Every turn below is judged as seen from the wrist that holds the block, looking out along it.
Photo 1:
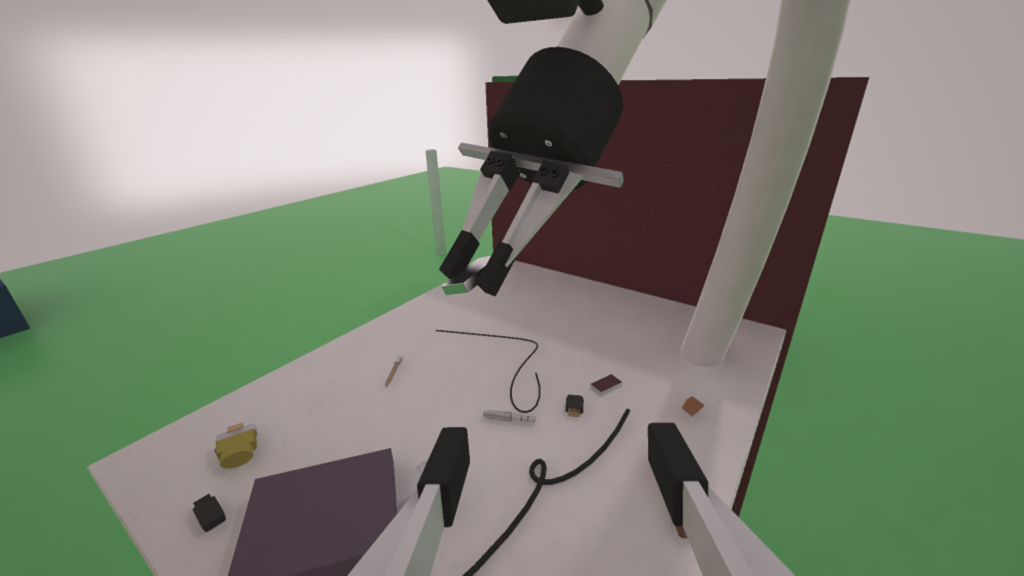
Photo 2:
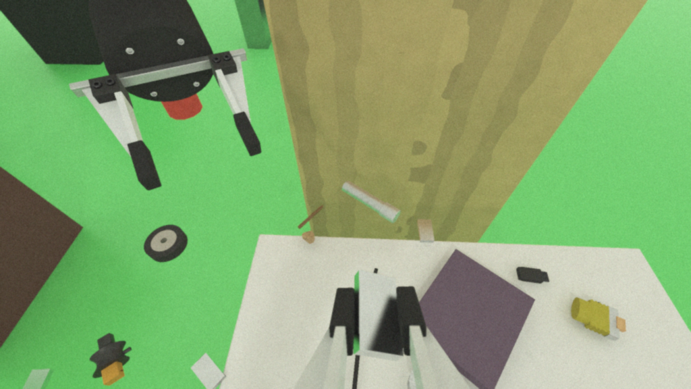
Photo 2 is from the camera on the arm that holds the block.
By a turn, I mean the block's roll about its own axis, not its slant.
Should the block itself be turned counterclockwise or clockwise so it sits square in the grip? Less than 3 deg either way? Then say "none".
counterclockwise

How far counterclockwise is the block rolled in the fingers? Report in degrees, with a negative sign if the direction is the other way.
-26
